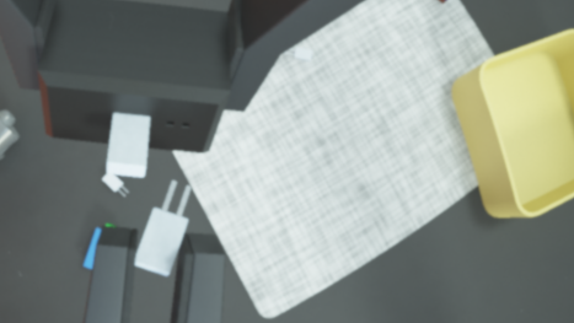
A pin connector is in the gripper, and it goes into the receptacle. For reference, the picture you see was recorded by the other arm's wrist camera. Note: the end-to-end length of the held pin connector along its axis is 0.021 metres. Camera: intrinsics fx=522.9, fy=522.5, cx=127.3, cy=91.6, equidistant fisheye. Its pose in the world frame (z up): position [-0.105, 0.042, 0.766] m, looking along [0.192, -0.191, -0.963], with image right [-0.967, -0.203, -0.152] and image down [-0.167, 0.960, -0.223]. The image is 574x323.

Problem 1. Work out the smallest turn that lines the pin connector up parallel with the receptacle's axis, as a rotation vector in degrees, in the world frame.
[11, -5, 15]

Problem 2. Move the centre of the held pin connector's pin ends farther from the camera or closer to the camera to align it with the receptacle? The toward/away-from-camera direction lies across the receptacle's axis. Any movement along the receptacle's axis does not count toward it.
Closer

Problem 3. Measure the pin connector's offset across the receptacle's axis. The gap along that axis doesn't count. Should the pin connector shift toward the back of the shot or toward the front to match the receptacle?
Toward the front

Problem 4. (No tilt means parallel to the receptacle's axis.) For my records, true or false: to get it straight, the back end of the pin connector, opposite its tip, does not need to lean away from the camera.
True

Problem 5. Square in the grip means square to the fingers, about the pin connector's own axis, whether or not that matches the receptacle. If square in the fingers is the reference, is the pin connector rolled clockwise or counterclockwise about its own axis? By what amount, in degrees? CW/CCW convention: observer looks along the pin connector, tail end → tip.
2° counterclockwise

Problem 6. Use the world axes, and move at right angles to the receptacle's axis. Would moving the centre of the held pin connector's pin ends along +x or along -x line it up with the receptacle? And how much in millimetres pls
1.5 mm +x

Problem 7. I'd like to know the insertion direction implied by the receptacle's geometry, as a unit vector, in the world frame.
[0.16, -0.89, -0.42]

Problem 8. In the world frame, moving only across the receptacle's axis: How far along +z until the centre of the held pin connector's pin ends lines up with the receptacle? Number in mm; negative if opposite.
8.3

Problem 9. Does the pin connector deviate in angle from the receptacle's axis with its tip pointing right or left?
Right

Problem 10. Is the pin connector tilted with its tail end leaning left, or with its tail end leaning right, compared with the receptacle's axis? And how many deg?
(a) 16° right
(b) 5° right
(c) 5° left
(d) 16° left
d

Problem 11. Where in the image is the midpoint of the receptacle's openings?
(178, 124)

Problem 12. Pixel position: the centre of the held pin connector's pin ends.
(181, 184)

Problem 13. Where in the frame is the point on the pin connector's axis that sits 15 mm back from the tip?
(160, 245)

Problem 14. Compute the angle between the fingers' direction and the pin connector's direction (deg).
28

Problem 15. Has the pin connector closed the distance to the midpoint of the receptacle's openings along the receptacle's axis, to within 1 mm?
No

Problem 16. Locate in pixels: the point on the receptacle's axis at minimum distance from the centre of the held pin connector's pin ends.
(176, 164)

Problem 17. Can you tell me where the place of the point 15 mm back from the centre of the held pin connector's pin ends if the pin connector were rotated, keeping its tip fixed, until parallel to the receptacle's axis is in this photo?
(178, 245)

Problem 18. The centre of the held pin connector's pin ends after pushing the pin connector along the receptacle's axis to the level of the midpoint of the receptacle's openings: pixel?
(183, 146)

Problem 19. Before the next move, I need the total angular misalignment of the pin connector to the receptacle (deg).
19
